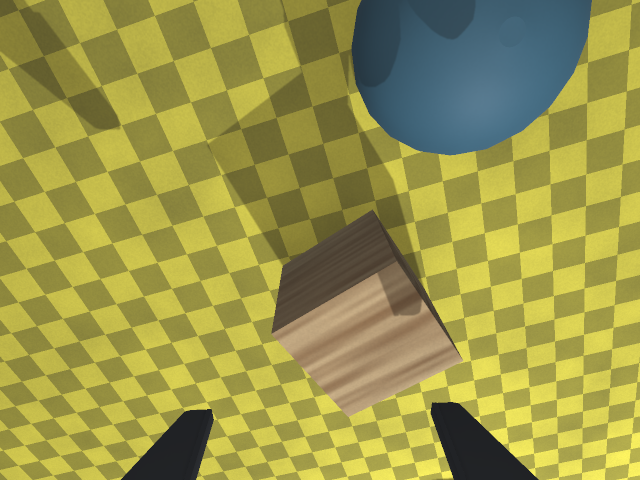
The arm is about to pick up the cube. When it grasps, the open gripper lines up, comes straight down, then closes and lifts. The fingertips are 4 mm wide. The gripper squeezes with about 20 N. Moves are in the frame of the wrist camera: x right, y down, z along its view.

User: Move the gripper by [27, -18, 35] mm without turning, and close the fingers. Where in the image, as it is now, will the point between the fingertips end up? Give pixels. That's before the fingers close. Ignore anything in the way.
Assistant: [389, 320]

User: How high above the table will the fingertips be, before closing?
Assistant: 25 mm

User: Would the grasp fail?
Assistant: Yes

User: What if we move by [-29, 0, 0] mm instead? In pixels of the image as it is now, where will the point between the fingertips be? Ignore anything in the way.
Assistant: [223, 410]
